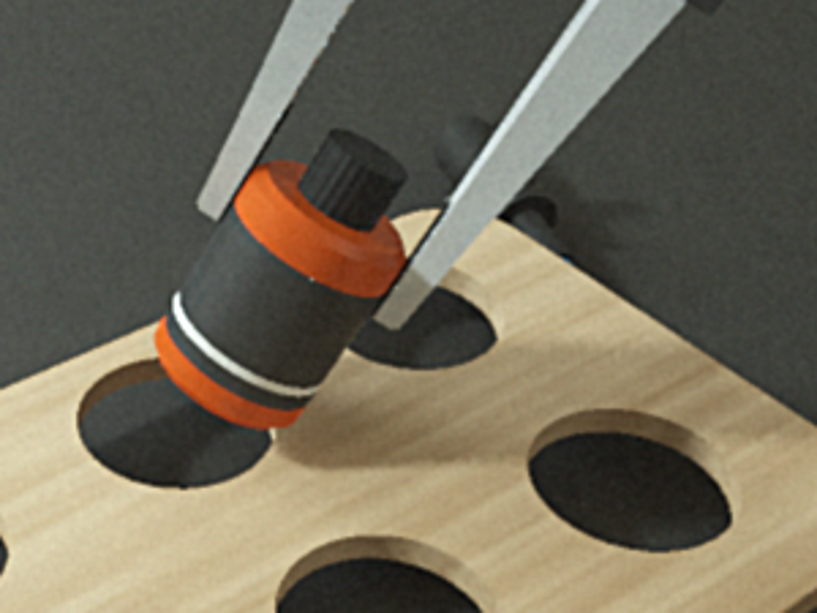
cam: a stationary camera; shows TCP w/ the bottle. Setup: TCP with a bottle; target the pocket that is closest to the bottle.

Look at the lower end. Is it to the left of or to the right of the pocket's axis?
right
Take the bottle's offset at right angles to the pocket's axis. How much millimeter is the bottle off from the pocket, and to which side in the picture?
9 mm to the right
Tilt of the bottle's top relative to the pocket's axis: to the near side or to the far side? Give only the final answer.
far side
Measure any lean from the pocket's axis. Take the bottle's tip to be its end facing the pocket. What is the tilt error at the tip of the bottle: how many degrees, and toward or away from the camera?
12° toward the camera
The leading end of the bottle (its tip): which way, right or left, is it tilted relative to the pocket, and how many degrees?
Left, 26°
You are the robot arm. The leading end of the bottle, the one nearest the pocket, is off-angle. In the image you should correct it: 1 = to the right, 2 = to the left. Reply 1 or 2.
1
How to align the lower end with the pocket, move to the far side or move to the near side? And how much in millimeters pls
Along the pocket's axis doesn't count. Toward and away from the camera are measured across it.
near side, 2 mm
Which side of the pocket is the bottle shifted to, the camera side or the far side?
The far side, 2 mm.
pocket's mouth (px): (175, 420)
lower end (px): (222, 380)
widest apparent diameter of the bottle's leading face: 147 px
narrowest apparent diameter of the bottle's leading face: 62 px
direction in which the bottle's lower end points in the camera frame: [-0.45, 0.74, 0.49]
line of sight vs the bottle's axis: 65°
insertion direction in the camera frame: [0.00, 0.74, 0.68]
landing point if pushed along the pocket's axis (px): (219, 414)
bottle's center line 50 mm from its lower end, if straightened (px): (237, 174)
